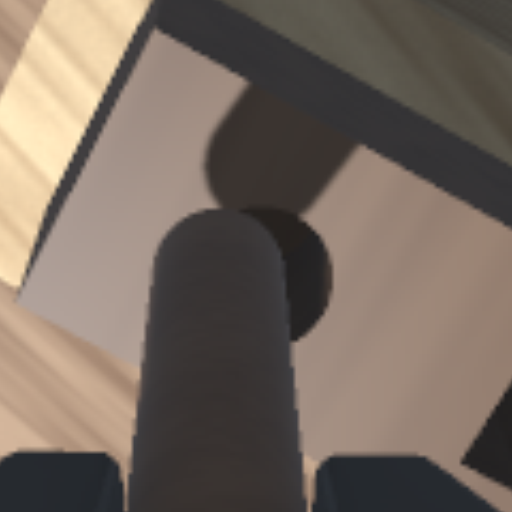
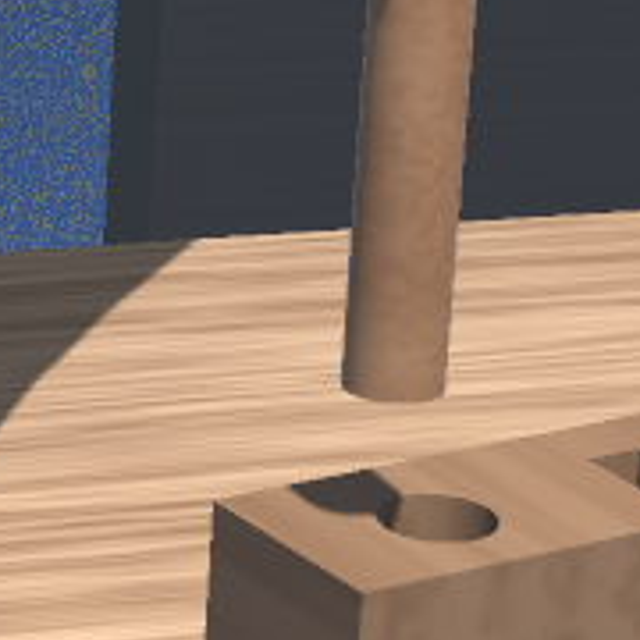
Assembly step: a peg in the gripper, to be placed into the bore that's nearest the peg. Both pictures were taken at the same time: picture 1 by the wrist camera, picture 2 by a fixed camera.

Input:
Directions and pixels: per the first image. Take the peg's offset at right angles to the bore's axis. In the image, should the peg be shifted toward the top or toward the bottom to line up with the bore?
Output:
Toward the bottom
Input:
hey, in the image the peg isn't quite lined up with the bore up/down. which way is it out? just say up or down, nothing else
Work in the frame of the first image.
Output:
up
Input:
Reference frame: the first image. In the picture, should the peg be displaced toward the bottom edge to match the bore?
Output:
Yes
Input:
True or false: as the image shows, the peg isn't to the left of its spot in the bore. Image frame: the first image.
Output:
False
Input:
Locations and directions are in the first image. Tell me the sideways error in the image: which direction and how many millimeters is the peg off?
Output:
Left, 4 mm
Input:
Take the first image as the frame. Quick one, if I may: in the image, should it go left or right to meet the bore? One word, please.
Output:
right
